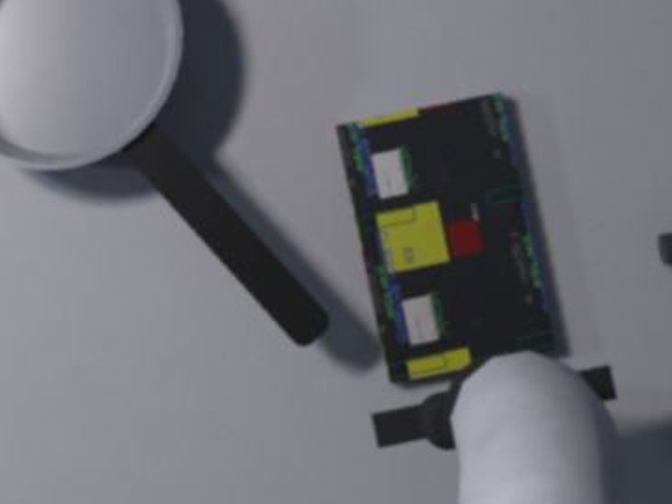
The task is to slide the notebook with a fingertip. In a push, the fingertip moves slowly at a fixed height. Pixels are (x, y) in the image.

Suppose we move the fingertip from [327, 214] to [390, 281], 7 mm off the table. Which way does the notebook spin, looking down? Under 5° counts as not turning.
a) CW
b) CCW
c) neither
b
